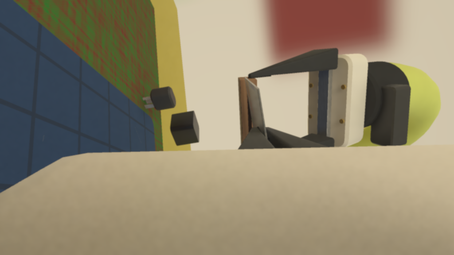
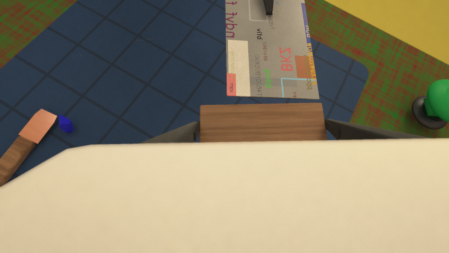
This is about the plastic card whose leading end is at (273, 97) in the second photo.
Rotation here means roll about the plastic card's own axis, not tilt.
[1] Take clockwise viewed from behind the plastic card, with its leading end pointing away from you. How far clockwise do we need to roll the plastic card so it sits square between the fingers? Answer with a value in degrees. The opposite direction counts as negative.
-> 9
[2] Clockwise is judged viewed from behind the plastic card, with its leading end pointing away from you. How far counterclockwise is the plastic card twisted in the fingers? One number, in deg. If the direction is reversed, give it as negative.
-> 9
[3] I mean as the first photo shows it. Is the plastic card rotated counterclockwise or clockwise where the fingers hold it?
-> Counterclockwise
